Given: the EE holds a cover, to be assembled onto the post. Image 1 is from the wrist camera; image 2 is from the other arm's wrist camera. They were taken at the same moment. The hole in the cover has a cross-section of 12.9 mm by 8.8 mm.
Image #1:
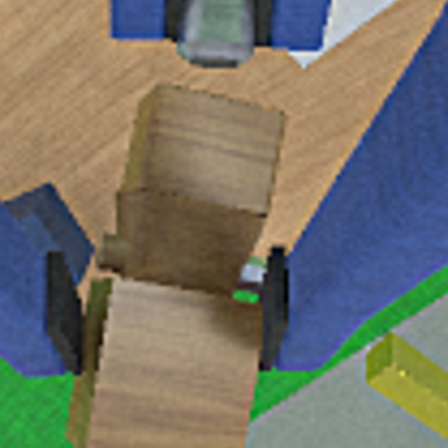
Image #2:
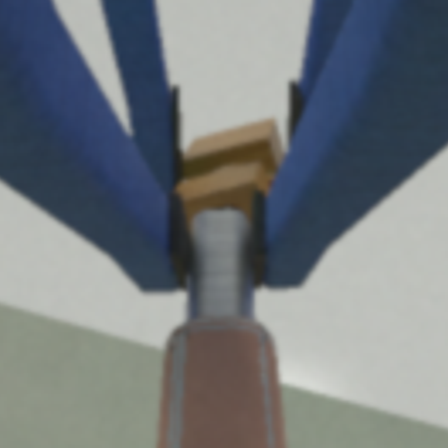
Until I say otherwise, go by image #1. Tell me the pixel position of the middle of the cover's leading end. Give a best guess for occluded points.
(211, 106)
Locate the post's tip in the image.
(214, 63)
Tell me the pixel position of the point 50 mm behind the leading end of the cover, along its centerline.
(154, 416)
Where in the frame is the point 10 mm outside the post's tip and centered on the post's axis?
(209, 121)
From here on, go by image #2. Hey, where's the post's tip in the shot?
(220, 222)
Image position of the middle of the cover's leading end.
(220, 227)
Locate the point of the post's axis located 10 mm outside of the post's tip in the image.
(220, 201)
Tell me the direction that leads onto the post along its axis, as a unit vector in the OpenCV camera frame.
[0.11, 0.61, -0.78]
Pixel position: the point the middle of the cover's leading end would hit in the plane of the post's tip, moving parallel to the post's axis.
(220, 240)
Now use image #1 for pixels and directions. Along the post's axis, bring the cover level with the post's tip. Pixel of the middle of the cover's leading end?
(213, 73)
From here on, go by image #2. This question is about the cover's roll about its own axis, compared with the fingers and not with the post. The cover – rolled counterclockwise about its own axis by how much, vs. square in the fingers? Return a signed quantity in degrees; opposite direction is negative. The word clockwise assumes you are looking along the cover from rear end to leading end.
-14.5
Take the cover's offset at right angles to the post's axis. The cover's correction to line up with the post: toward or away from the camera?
Toward
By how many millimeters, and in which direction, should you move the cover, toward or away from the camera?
4.1 mm toward the camera
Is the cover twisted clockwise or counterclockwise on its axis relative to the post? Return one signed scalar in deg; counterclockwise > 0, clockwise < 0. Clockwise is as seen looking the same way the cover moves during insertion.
-15.8
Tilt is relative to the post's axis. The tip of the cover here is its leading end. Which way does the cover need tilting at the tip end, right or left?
Right
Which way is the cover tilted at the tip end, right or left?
Left
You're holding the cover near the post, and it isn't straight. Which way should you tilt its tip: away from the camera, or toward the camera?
away
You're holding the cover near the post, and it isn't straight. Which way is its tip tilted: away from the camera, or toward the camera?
toward
